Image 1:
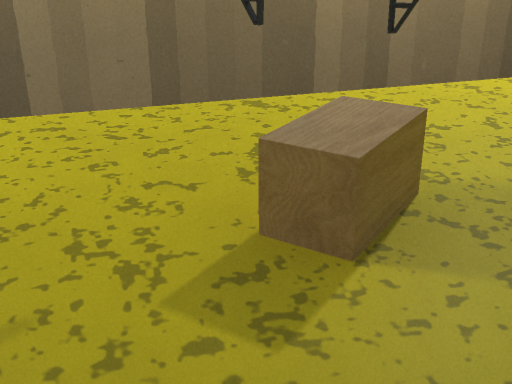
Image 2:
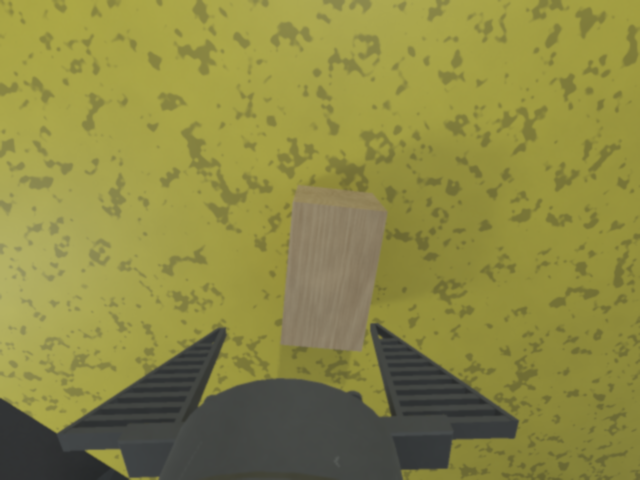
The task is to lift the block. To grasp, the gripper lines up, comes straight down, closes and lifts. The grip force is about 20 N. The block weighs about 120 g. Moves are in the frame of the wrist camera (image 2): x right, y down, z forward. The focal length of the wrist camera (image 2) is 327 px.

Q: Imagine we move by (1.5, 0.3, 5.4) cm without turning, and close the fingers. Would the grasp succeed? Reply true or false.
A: true

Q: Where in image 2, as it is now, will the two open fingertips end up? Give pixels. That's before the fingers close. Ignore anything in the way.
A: (278, 310) and (381, 307)

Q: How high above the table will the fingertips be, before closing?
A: 4.1 cm
